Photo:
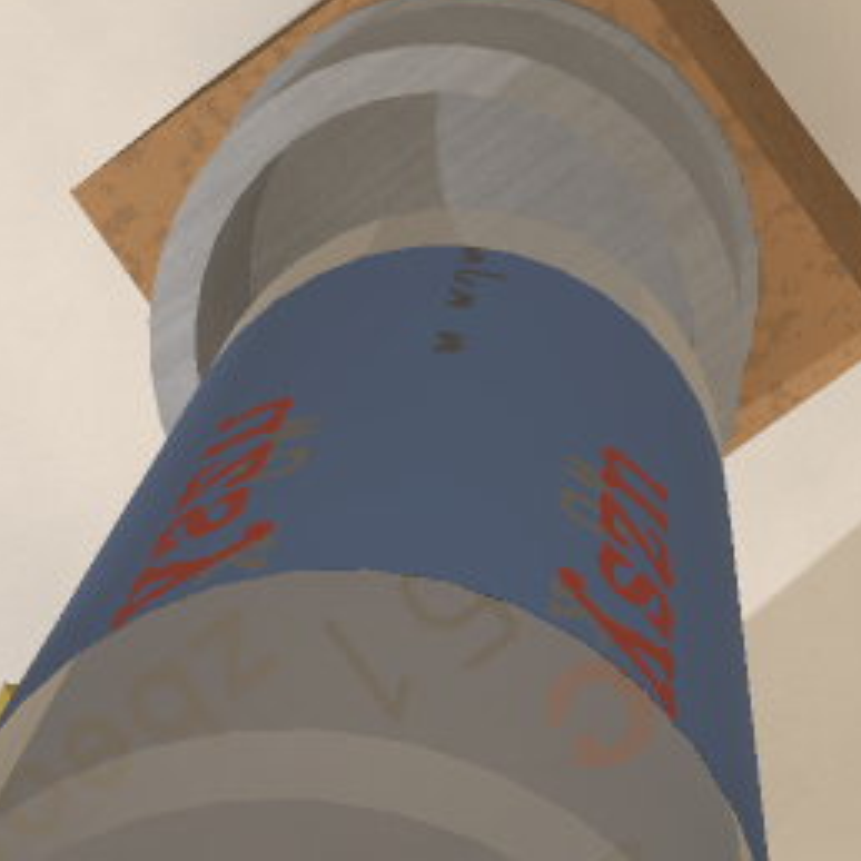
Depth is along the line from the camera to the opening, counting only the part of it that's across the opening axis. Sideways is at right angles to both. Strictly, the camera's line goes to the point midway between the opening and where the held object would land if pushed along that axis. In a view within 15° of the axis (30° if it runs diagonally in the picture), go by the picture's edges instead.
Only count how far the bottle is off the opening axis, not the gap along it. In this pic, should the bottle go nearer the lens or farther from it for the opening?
Nearer
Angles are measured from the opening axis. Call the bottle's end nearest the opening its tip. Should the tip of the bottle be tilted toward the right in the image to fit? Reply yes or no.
yes
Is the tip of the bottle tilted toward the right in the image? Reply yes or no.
no
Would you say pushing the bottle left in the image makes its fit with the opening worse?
No
